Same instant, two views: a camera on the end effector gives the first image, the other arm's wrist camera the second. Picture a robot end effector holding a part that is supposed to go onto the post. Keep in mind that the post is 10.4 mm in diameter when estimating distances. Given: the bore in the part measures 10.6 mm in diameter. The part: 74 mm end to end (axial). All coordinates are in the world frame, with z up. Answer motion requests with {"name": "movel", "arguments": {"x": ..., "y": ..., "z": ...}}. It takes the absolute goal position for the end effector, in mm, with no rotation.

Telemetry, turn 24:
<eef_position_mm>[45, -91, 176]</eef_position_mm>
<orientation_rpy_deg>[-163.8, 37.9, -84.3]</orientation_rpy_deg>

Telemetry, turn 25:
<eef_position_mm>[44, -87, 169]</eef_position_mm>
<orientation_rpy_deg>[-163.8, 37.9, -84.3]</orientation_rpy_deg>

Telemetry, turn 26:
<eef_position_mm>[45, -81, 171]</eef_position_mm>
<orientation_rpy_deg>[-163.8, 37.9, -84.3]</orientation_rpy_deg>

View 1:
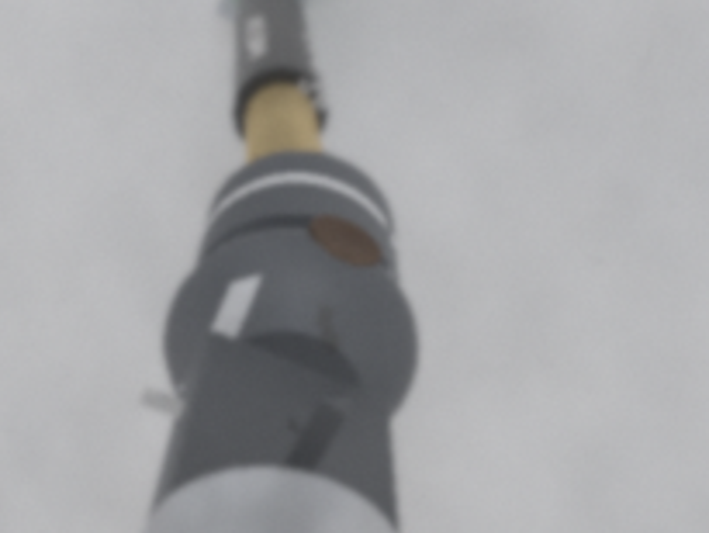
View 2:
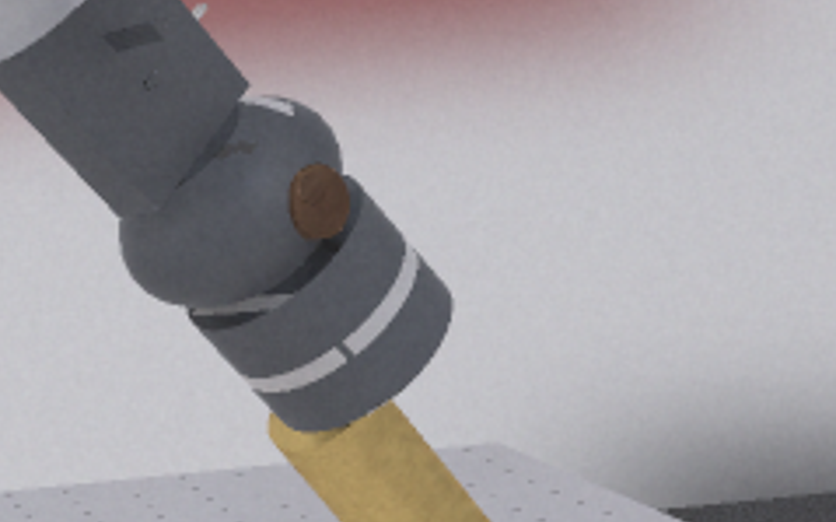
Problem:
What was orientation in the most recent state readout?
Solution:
[-163.8, 37.9, -84.3]
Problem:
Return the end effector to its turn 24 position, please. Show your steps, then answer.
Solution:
Now at [45, -81, 171]
Move by [0, -10, 5]
x: 45 + 0 = 45
y: -81 - 10 = -91
z: 171 + 5 = 176
Answer: {"name": "movel", "arguments": {"x": 45, "y": -91, "z": 176}}
